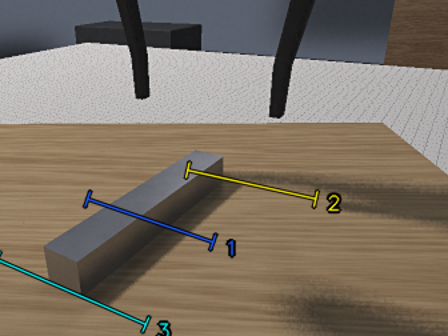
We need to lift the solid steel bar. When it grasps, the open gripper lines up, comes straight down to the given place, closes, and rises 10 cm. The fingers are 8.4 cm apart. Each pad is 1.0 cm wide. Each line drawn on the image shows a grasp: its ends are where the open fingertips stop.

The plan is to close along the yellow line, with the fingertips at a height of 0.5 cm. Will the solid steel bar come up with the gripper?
No.
